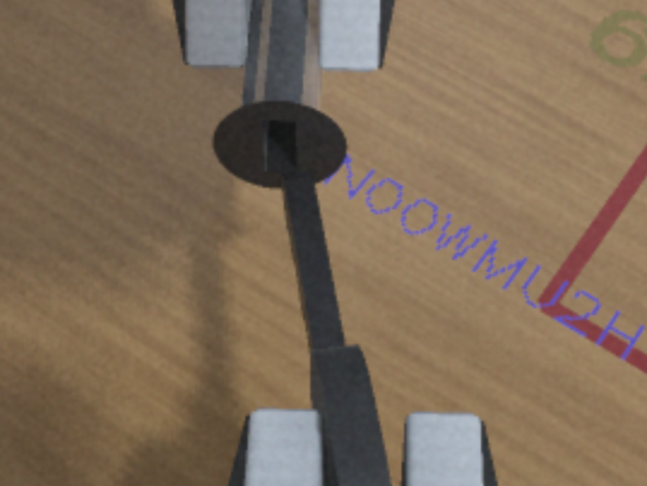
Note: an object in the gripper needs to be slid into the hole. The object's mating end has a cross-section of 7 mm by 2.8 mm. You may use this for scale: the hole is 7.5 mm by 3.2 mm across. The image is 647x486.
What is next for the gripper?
Swing the object's back end 11° left, pivoting on its tip. Shift the object 1.7 mm left and 1.6 mm toward the camera. Then slide it straight in.
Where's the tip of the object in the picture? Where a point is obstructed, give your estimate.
[295, 178]
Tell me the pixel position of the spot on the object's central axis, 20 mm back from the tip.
[326, 351]
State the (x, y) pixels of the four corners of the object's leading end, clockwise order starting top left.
[280, 173], [309, 170], [310, 184], [281, 187]
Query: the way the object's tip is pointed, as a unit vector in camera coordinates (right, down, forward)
[-0.16, -0.74, 0.65]
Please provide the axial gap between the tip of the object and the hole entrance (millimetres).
2.6
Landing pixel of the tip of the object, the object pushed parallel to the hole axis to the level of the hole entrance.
[296, 158]
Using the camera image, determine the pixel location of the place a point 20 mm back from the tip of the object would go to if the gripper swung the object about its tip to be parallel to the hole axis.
[284, 354]
